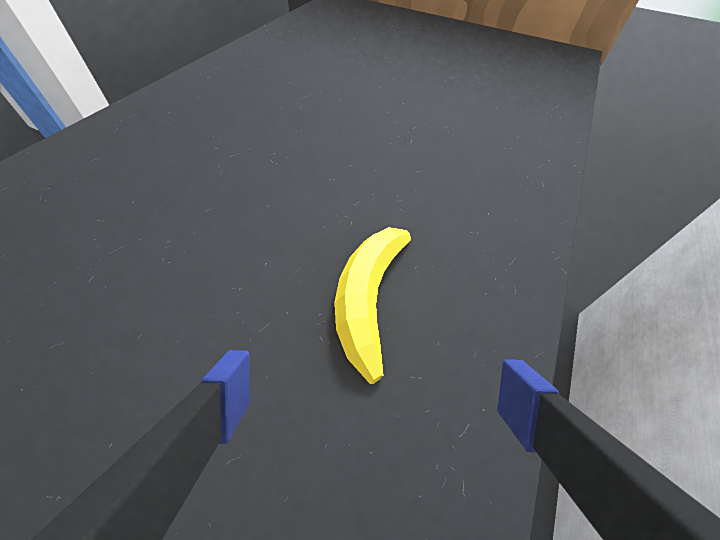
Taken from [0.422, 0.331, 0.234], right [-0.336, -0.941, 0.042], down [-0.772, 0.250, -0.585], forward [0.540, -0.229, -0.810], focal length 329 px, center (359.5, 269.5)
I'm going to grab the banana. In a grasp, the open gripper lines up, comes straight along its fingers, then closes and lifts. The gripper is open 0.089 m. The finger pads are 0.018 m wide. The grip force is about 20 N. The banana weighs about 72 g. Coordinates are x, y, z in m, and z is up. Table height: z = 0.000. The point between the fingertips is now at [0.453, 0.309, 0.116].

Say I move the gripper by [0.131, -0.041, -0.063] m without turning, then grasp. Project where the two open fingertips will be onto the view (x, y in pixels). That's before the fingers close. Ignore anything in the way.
[298, 222] and [415, 227]

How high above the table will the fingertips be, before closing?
0.053 m

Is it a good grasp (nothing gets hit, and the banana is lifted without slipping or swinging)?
No.

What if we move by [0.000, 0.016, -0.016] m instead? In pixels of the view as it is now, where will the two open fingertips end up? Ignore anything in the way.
[216, 405] and [448, 412]

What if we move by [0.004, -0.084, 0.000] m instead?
[454, 304] and [662, 311]
